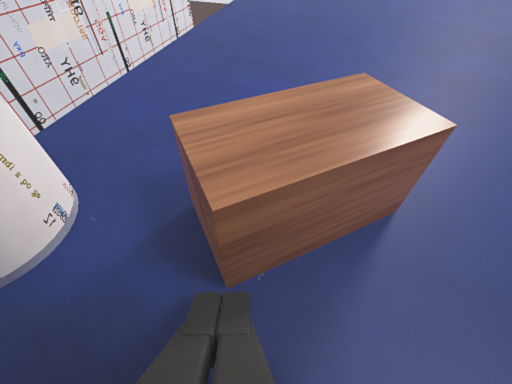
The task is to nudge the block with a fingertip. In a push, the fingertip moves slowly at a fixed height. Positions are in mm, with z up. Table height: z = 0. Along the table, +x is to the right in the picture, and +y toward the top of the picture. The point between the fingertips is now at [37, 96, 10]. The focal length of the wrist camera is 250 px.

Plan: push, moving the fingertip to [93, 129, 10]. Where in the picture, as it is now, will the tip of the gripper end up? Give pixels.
[353, 229]

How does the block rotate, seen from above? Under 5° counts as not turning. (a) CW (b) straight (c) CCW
b

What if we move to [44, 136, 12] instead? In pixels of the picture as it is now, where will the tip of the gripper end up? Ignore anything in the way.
[243, 212]
